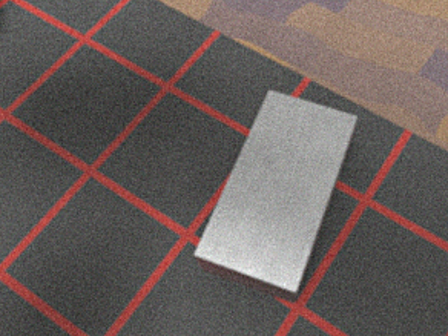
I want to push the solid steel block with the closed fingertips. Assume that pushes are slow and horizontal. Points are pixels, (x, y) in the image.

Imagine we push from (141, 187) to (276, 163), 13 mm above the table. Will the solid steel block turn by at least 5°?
Yes.
